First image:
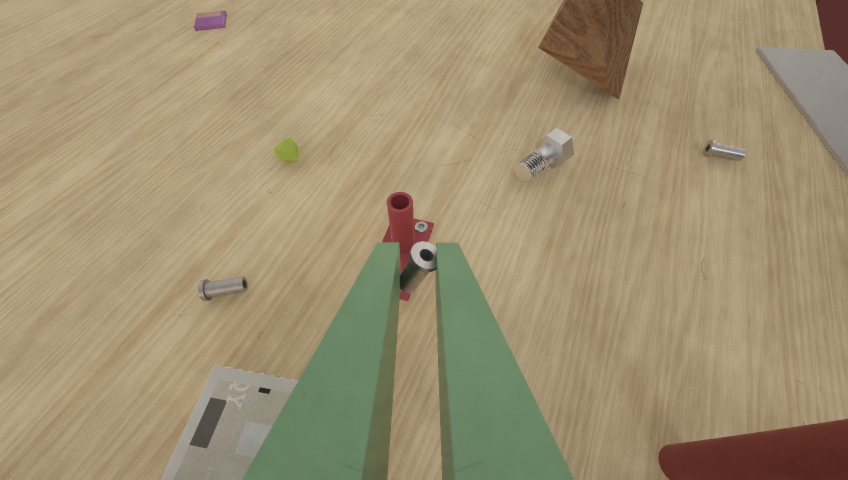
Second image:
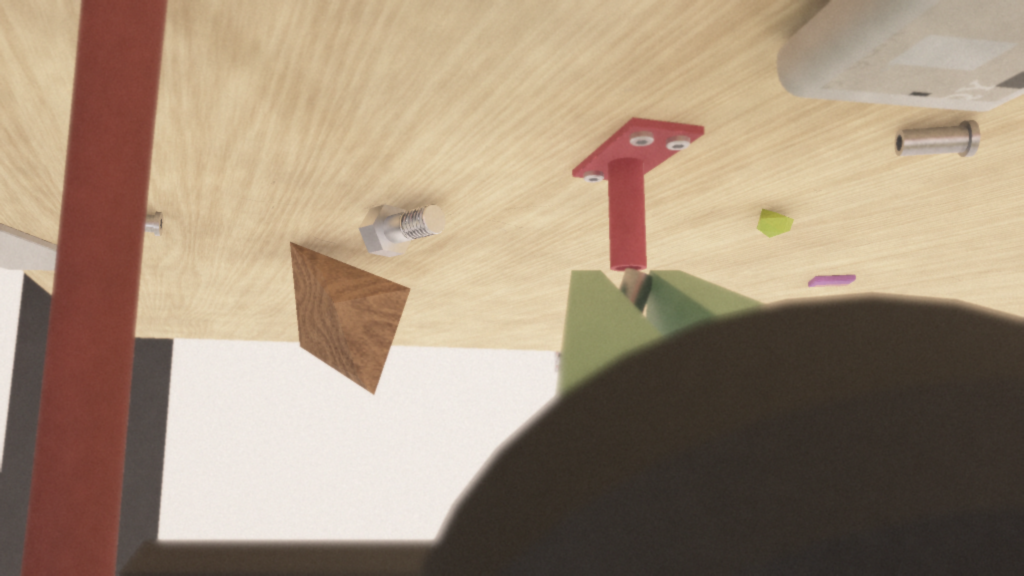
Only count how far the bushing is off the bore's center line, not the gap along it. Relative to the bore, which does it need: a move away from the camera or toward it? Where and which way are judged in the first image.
away
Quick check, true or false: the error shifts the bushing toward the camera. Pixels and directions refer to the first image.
True
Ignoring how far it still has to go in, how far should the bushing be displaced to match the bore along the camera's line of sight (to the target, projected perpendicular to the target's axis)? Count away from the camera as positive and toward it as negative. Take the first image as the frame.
+44.9 mm
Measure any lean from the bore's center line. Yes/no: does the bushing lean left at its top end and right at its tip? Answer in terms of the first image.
no
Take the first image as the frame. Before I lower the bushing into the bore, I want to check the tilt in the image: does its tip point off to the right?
No
